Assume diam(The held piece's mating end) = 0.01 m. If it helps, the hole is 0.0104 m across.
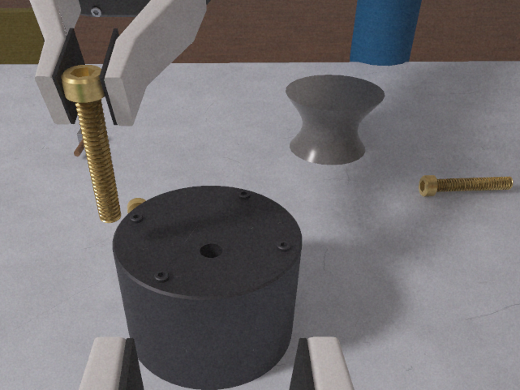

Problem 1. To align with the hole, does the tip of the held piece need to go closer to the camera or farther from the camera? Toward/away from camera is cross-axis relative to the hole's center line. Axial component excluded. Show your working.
Tip at (110, 216), hole at (211, 250)
Gap along the axis ≈ 15.5 mm
Pushed straight in, it lands at (115, 244)
Its miss has a component of 16.0 px farther from the camera
Scale that way ≈ 1.32 px/mm
Offset = 16.0 / 1.32 = 12.1 mm
Answer: Closer
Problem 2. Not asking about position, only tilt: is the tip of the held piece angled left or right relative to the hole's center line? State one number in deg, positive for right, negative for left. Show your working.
Tip at (110, 216)
50 mm back along its center line: (90, 111)
If it were straight, that would be at (89, 107)
The difference has a component of 0.6 px right
At about 2.7 px/mm, that's 0.6 / 2.7 = 0.2 mm
Its top leans asin(0.2 / 50) = 0° that way
Answer: 0
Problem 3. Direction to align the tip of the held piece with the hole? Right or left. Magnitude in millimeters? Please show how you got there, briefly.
Tip at (110, 216), hole at (211, 250)
Gap along the axis ≈ 15.5 mm
Pushed straight in, it lands at (115, 244)
Its miss has a component of 94.3 px left
Scale that way ≈ 2.19 px/mm
Offset = 94.3 / 2.19 = 43.1 mm
Answer: Right, 43.1 mm
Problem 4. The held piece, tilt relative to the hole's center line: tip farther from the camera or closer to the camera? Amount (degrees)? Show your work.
If it were straight, the held piece would be seen about 57° from end-on
It's seen about 53° from end-on
Its top leans 57 - 53 = 4° closer to the camera, so its tip points farther from the camera
Answer: Farther, 4°
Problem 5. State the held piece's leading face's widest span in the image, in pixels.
22 px
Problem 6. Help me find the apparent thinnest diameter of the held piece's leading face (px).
13 px
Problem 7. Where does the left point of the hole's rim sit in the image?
(199, 251)
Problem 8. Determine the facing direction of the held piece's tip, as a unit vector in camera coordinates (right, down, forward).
[0.01, 0.72, 0.69]
